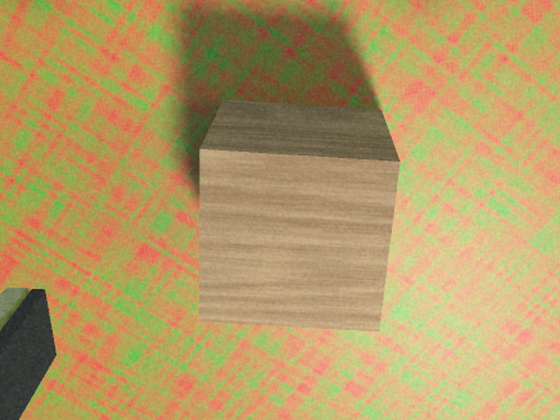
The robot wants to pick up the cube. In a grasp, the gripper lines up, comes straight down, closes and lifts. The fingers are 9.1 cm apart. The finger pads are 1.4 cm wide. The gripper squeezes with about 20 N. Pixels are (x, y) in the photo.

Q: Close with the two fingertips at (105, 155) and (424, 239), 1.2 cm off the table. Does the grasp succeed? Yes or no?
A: Yes
